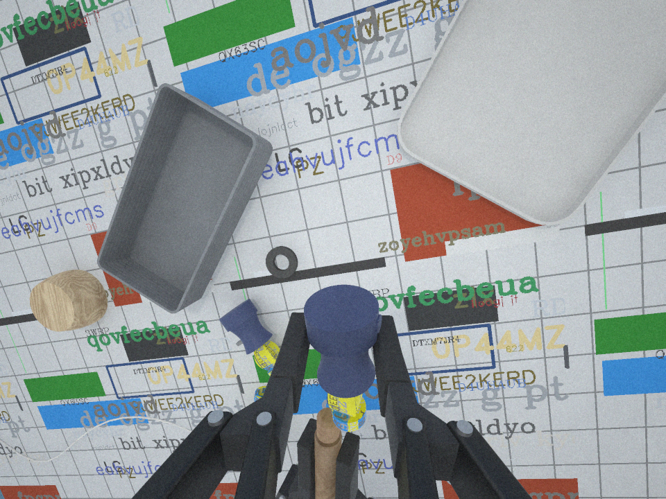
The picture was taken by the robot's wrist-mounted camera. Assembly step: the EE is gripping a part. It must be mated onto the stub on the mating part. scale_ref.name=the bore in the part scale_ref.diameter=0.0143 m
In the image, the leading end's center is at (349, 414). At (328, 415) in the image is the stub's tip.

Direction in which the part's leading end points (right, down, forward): [0.07, 0.89, 0.46]
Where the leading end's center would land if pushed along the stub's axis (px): (349, 417)
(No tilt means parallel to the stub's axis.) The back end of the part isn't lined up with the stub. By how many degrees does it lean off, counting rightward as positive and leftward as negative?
-5°
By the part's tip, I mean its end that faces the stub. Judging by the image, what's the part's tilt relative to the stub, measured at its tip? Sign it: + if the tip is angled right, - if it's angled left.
5°
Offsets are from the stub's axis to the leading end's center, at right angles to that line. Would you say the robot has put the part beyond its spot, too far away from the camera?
No
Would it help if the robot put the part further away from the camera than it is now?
Yes
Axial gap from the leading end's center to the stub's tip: 2 mm
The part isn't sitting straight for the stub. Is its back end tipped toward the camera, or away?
Toward
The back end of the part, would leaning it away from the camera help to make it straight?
Yes
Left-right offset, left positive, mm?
-12 mm
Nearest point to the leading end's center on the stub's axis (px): (328, 412)
